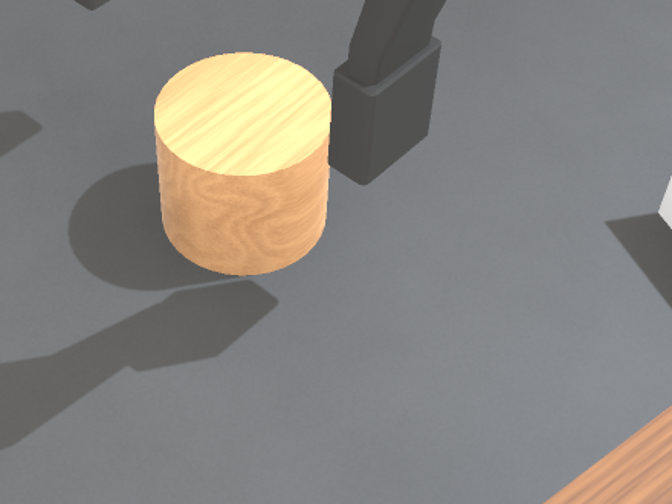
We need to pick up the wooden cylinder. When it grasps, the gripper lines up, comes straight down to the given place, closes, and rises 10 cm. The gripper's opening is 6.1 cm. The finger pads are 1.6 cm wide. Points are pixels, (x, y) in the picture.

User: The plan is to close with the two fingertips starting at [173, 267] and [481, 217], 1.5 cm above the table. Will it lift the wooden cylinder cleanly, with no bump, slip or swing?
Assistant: No
